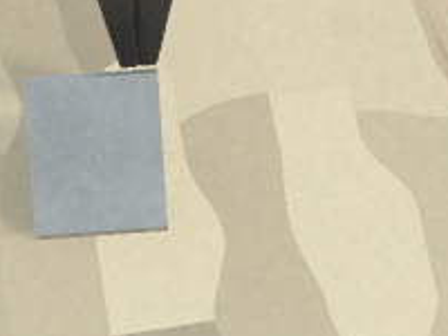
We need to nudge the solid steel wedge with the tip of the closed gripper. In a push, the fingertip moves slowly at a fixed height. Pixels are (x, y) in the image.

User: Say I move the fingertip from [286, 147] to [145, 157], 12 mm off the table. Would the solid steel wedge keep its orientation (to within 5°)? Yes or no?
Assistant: Yes
